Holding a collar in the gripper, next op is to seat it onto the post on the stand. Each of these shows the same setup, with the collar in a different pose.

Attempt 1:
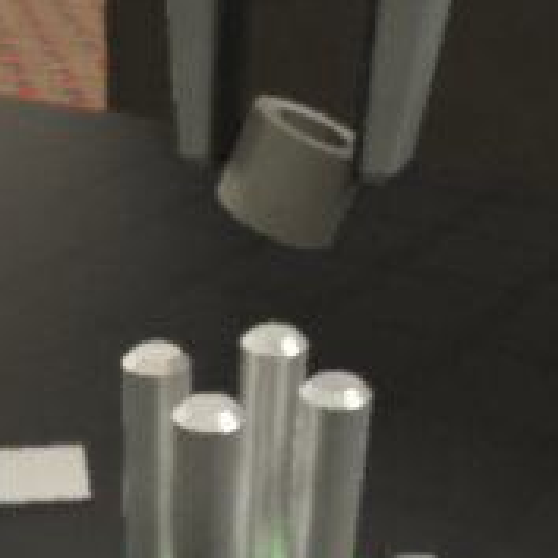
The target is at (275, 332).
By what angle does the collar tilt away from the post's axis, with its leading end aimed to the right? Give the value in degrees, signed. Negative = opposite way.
-22

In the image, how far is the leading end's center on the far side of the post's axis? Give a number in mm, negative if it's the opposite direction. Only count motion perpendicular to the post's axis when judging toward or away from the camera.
-4.6

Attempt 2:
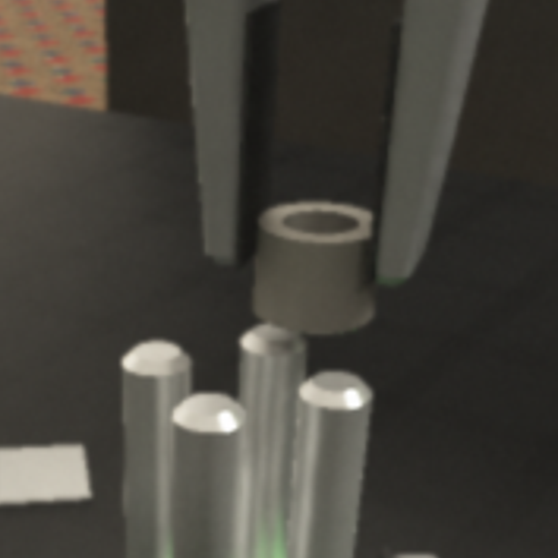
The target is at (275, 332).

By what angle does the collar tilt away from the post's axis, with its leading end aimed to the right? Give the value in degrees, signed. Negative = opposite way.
0

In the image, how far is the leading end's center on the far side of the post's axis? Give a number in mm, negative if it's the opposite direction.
-4.7

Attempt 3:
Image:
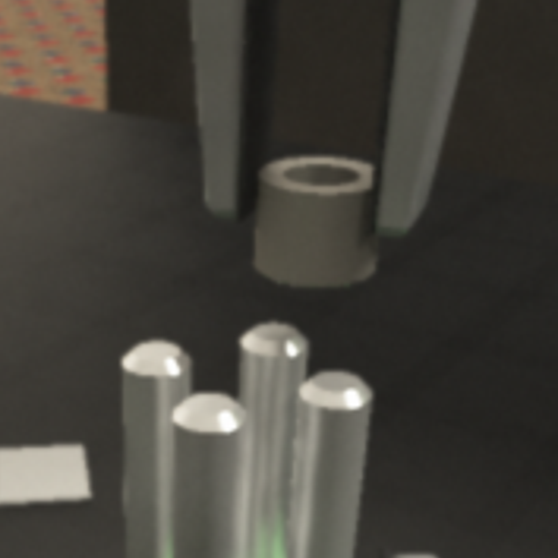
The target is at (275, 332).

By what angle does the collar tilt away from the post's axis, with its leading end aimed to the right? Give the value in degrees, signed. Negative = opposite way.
0

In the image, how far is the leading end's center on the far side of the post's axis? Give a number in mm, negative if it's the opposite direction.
-1.1

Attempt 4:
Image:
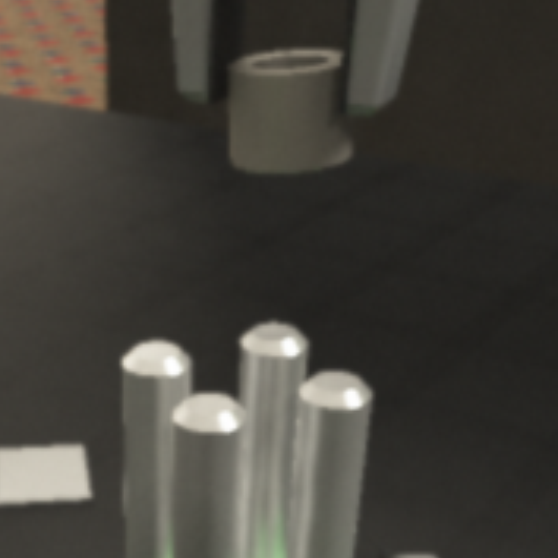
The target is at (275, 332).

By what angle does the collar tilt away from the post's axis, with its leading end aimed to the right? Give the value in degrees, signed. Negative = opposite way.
4

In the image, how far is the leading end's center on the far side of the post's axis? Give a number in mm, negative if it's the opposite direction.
9.0

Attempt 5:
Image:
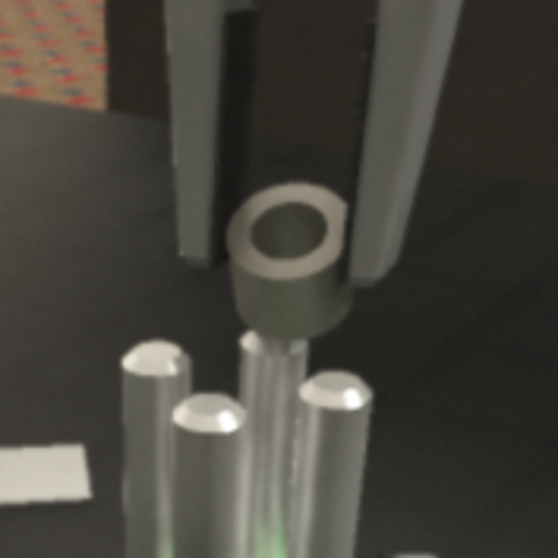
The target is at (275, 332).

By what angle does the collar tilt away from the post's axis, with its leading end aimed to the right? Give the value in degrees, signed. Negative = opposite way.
7

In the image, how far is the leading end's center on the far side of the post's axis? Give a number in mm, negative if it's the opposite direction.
-1.0

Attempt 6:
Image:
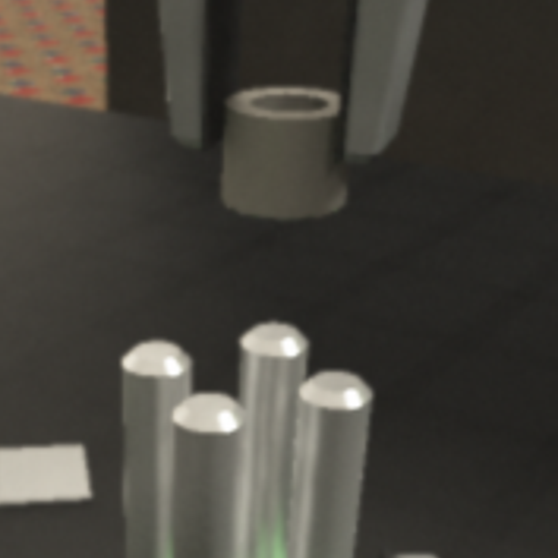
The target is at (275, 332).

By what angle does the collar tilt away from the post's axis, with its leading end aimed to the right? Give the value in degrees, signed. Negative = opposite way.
0

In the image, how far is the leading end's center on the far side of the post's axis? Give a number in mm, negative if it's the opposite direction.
0.0
